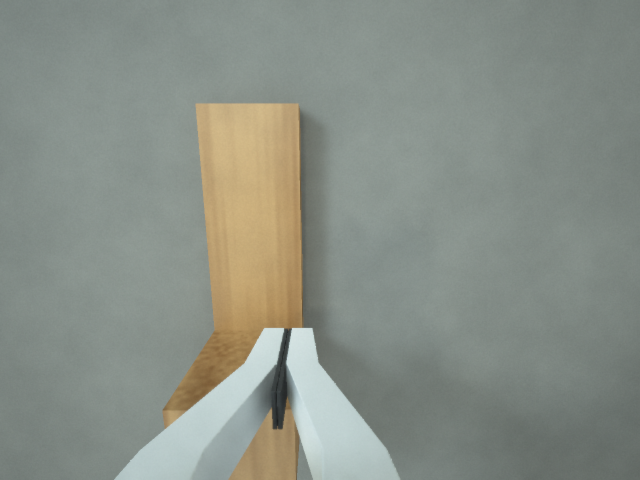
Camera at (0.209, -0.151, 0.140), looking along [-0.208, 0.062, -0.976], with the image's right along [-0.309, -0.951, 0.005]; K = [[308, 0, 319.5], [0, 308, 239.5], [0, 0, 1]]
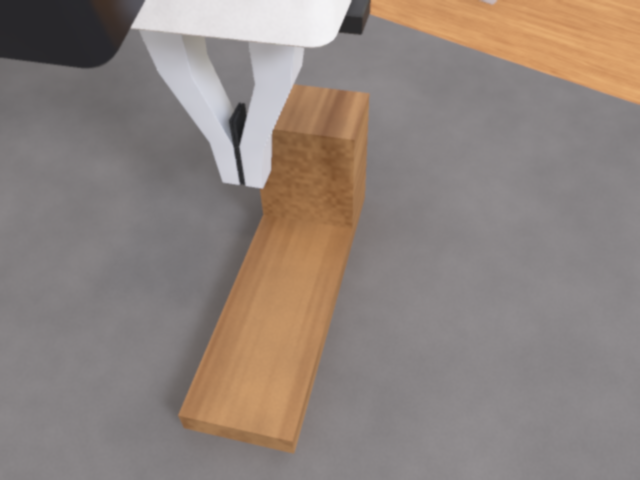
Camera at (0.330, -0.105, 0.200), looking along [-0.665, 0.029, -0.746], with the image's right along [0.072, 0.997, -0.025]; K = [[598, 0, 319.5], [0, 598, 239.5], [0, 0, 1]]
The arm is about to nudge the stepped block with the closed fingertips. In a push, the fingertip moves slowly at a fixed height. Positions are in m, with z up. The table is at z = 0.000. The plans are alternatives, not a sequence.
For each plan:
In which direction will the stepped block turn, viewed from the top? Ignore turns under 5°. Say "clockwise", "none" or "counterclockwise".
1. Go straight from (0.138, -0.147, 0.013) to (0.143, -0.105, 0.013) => clockwise
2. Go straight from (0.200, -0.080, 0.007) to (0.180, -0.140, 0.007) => clockwise
